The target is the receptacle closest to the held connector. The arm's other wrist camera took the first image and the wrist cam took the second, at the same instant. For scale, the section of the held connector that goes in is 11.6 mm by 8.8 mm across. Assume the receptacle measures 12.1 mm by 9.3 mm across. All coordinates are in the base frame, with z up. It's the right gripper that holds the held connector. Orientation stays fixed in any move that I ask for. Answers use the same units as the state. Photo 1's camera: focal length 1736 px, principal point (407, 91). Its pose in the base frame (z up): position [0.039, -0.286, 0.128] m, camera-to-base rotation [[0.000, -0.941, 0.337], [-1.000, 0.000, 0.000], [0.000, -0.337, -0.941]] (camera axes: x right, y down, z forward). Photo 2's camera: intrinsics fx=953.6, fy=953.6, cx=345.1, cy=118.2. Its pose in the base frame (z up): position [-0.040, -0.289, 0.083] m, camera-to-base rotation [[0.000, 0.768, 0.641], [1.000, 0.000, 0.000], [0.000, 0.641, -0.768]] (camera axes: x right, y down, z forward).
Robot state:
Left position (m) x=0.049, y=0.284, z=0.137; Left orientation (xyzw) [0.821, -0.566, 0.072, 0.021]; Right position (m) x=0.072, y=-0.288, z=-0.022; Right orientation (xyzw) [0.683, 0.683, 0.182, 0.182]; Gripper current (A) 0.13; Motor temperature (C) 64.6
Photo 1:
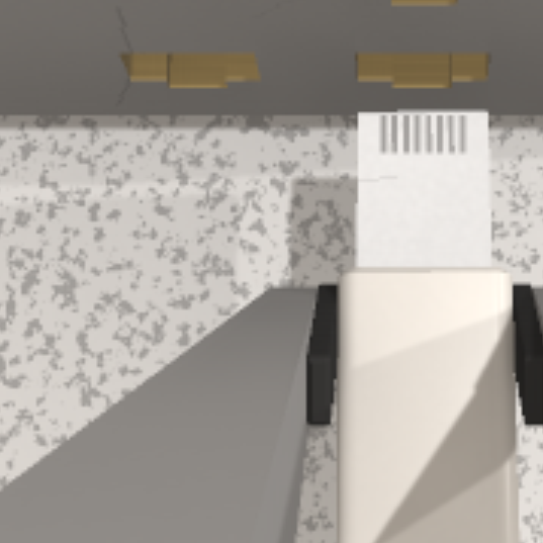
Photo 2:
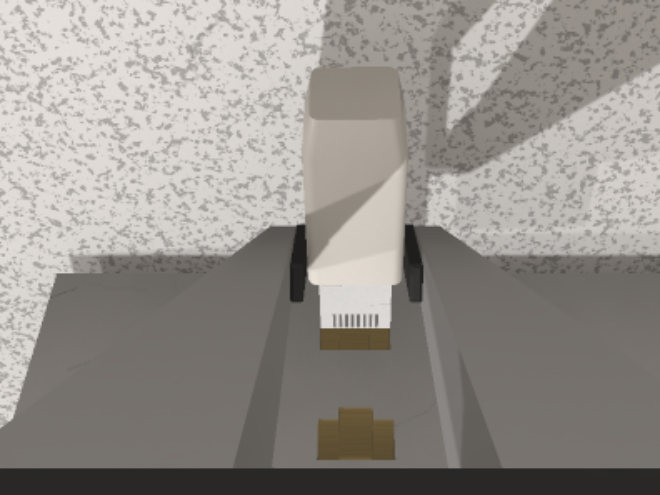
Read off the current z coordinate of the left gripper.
0.137 m

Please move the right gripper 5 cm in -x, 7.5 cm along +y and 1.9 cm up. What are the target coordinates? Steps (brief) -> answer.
Now at x=0.072, y=-0.288, z=-0.022
Move by x=-0.050, y=0.075, z=0.019
x: 0.072 - 0.050 = 0.022
y: -0.288 + 0.075 = -0.213
z: -0.022 + 0.019 = -0.003
=> x=0.022, y=-0.213, z=-0.003
